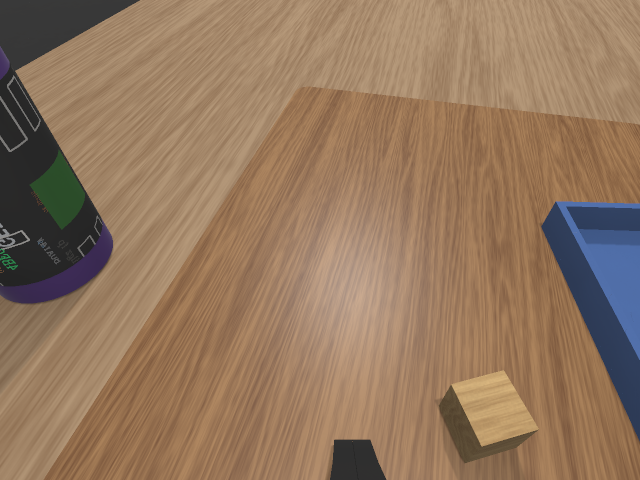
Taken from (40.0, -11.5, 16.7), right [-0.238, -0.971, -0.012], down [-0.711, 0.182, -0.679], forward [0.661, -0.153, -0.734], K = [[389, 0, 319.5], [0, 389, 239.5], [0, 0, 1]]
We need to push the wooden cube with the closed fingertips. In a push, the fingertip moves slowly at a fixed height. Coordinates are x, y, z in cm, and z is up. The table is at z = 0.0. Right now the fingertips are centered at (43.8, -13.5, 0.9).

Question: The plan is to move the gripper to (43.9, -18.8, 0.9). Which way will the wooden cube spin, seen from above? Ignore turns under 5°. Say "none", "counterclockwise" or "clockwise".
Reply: clockwise

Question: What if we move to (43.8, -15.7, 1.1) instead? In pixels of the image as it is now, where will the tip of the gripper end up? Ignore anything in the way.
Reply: (408, 429)
